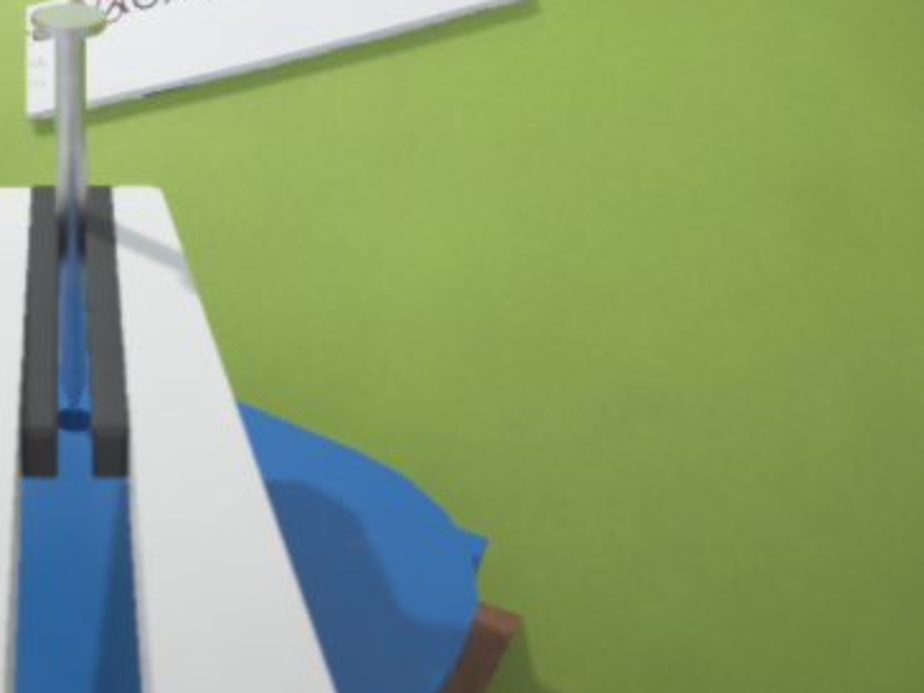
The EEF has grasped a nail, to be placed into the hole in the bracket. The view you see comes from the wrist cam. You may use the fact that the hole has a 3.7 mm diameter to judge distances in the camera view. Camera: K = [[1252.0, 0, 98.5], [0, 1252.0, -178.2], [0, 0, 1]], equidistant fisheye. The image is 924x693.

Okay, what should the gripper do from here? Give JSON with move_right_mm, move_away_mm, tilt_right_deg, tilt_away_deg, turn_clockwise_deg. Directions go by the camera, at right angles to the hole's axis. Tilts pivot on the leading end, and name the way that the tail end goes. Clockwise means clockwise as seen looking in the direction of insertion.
{"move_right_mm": 0.1, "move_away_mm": 0.6, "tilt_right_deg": 5, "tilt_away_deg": 1, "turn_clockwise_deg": 0}
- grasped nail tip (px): [74, 411]
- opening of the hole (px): [73, 420]
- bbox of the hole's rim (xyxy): [53, 407, 94, 432]
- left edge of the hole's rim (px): [53, 418]
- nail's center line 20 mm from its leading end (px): [71, 222]
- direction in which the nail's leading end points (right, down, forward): [0.00, 0.98, 0.20]
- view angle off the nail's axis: 51.7°
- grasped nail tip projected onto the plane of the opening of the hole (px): [72, 424]
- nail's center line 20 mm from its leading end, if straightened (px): [91, 222]
